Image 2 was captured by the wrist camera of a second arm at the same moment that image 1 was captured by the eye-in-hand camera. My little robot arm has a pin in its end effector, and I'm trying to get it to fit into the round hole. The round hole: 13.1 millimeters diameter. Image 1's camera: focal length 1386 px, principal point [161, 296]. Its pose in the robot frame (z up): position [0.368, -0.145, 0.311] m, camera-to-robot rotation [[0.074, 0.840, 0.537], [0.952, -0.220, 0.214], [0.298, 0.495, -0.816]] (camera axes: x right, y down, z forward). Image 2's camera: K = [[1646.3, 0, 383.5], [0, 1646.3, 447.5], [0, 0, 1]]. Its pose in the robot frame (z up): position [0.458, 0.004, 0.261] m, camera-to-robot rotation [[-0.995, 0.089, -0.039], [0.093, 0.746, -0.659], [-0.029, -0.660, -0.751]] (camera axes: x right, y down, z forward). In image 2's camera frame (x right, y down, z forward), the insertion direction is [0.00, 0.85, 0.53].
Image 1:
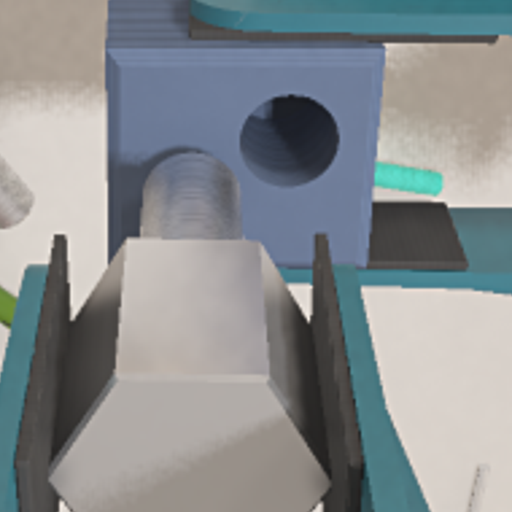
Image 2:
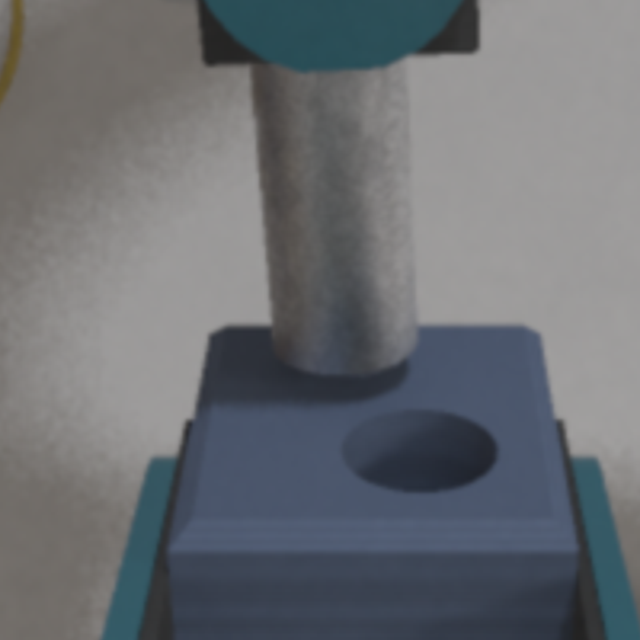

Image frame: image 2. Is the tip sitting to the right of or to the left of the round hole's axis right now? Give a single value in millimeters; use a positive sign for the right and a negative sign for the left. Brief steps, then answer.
Tip at [346, 350], round hole at [419, 449]
Gap along the axis ≈ 2.4 mm
Pushed straight in, it lands at [346, 374]
Its miss has a component of 73.0 px to the left
Scale that way ≈ 11.58 px/mm
Offset = 73.0 / 11.58 = 6.3 mm
Final answer: -6.3
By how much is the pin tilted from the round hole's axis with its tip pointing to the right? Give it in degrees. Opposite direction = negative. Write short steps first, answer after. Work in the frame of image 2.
Tip at [346, 350]
20 mm back along its center line: [332, 134]
If it were straight, that would be at [343, 136]
The difference has a component of 10.7 px to the left
At about 12.11 px/mm, that's 10.7 / 12.11 = 0.9 mm
Its rear end leans asin(0.9 / 20) = 3° that way, so its tip points to the right
Final answer: 3
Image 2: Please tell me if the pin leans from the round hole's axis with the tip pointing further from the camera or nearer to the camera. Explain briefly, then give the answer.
Tip at [346, 350]
20 mm back along its center line: [332, 134]
If it were straight, that would be at [343, 136]
The difference has a component of 3.0 px further from the camera
At about 4.48 px/mm, that's 3.0 / 4.48 = 0.7 mm
Its rear end leans asin(0.7 / 20) = 2° that way, so its tip points nearer to the camera
Final answer: nearer
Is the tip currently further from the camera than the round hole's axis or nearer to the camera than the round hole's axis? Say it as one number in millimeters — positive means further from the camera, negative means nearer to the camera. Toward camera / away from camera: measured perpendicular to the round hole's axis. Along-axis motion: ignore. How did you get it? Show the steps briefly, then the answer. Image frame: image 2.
Image 2: tip at [346, 350], round hole at [419, 449]
Image 1: tip at [191, 193], round hole at [289, 141]
Let g be the gap along the axis, d the offset away from image 2's camera, and s the offset to the right in image 2
s ≈ -6.3 mm
In image 2 it looks 8.7 mm out along the axis: 0.85 g + 0.53 d + 0.01 s = 8.7
In image 1 it looks -13.9 mm across the axis (right is positive): -0.97 d + 0.26 s = -13.9
Solving: g = 2.4 mm, d = 12.6 mm
Final answer: 12.6
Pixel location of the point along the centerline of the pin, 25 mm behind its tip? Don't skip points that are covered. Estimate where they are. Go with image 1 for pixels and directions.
[191, 293]
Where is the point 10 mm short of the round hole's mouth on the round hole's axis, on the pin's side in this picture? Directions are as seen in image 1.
[296, 173]
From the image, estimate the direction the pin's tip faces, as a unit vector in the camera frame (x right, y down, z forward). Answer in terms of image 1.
[0.02, -0.53, 0.85]
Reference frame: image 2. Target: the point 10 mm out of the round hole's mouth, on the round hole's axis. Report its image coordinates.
[421, 343]
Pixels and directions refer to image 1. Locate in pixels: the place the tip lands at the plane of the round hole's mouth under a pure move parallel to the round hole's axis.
[191, 185]
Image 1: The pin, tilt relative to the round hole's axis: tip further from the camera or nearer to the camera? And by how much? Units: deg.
2 deg nearer
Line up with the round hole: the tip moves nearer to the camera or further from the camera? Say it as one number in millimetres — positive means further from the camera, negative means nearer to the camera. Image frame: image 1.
-4.1
